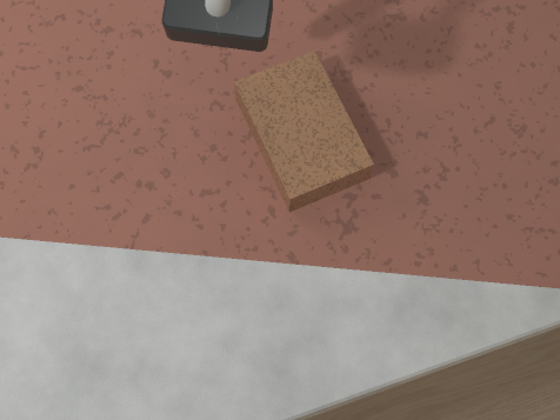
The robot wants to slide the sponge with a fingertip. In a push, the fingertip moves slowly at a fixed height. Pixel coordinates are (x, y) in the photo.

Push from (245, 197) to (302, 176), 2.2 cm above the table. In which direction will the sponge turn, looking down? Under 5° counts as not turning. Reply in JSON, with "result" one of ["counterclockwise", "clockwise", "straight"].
{"result": "counterclockwise"}
